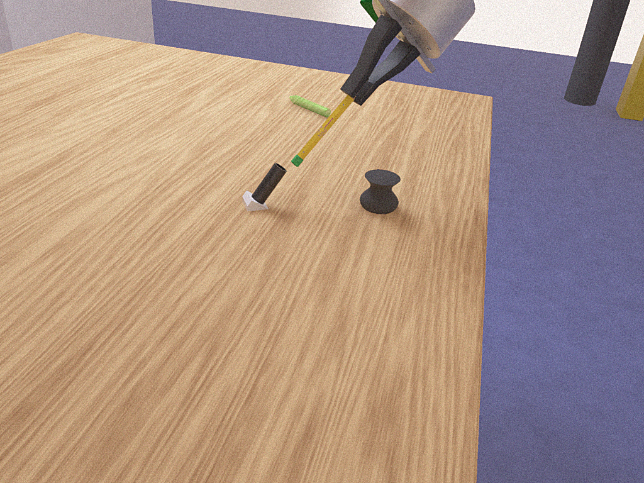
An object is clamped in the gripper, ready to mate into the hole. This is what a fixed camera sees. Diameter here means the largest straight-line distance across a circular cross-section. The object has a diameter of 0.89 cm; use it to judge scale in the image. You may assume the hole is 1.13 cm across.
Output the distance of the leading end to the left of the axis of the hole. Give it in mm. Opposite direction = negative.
-8.7
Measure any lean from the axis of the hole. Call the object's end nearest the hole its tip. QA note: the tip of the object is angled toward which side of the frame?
Left
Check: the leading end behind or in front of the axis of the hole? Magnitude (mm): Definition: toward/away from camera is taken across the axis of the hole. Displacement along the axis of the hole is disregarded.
Can't tell exactly from this view: somewhere between 2.0 mm in front and 18.0 mm behind. I'd look again from closer, or from another side.
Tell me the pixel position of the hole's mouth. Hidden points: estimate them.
[280, 167]
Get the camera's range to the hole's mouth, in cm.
52.1 cm
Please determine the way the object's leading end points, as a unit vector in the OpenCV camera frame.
[-0.65, 0.74, 0.18]
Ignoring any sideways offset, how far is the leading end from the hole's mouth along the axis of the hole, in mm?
8.5 mm
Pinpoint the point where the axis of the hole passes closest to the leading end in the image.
[285, 159]
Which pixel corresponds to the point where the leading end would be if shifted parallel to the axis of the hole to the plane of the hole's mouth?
[289, 171]
